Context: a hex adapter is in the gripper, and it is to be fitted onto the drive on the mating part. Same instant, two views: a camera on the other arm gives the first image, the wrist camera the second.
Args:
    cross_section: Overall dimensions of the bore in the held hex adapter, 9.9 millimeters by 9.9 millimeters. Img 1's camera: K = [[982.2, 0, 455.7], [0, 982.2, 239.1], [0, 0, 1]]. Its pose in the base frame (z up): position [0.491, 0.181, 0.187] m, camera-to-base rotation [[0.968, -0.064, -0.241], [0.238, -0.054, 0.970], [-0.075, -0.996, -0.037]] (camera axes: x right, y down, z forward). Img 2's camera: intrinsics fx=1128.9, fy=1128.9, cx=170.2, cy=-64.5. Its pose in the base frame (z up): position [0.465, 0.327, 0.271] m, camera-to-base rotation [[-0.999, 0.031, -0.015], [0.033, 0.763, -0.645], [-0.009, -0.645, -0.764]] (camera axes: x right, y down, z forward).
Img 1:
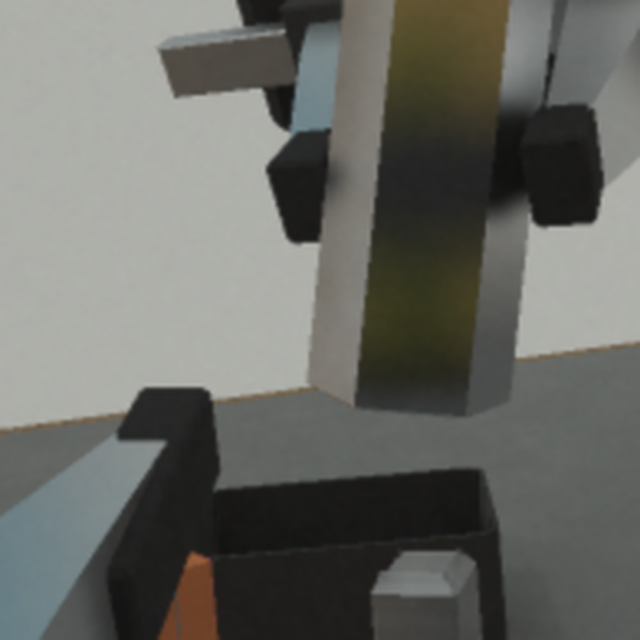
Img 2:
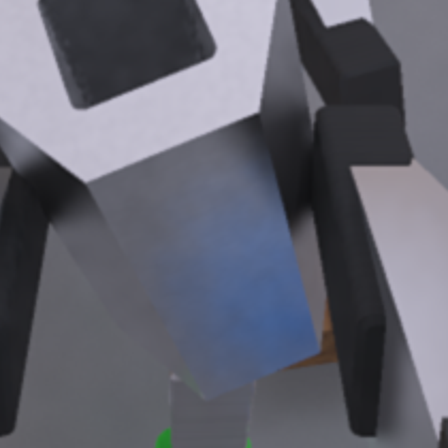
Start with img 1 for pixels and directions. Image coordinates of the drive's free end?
(423, 561)

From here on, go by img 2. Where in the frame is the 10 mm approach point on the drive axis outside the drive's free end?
(213, 292)

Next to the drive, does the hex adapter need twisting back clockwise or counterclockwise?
clockwise

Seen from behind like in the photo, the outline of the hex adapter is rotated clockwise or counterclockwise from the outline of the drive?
counterclockwise

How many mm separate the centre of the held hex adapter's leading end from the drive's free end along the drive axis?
17.7 mm

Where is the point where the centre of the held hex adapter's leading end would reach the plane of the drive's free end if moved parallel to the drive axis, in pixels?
(221, 349)

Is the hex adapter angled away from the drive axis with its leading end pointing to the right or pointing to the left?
right

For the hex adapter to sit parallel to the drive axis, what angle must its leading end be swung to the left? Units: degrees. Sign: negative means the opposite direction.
10

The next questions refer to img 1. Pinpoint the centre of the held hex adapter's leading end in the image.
(408, 394)

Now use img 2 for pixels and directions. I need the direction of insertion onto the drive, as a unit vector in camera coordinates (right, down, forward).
[0.01, 0.65, 0.76]

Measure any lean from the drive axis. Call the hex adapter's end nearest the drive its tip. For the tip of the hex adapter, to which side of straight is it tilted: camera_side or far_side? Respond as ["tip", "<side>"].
["tip", "far_side"]

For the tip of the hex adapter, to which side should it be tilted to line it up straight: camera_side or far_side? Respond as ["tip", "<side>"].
["tip", "camera_side"]

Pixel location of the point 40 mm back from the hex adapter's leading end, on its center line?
(140, 65)

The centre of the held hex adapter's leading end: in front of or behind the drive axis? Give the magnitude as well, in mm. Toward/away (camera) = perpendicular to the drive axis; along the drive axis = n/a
in front, 2.1 mm

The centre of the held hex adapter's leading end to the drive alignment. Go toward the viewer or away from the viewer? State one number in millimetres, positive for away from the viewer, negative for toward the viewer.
2.1

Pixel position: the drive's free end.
(211, 329)

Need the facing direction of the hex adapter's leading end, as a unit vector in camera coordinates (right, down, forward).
[0.18, 0.61, 0.77]

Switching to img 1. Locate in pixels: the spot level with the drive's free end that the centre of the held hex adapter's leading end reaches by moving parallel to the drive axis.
(421, 553)

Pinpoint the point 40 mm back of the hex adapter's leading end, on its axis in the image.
(446, 26)

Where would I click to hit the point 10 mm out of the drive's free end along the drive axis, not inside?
(416, 469)

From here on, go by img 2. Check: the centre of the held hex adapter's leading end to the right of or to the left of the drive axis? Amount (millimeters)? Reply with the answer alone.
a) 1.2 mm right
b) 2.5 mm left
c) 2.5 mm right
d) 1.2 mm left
a

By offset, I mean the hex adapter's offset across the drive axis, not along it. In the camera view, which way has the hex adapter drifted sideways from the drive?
To the right

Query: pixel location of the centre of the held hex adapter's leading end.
(226, 281)
